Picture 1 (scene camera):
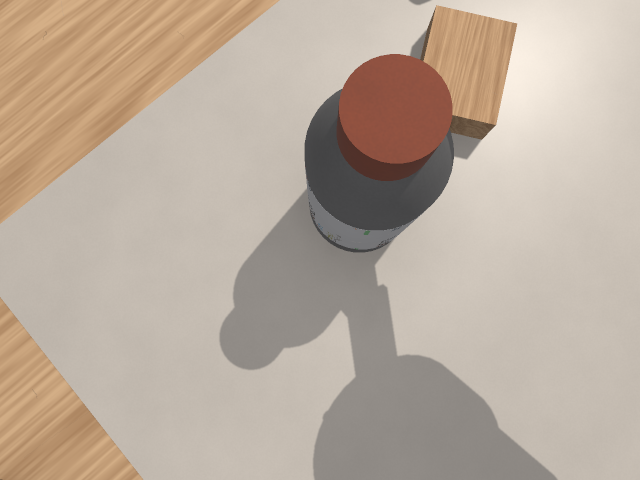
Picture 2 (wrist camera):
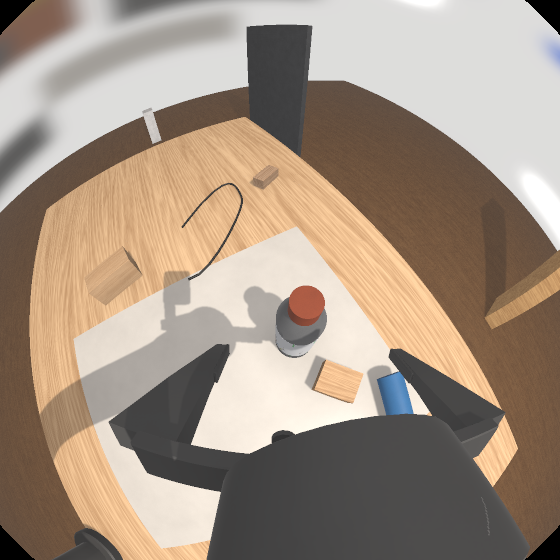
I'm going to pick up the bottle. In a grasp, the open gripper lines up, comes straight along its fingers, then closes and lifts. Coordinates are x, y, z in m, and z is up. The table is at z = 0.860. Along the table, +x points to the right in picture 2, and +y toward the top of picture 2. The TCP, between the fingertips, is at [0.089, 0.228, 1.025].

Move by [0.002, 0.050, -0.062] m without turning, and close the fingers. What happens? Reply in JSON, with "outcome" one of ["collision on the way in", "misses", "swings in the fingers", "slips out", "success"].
{"outcome": "success"}
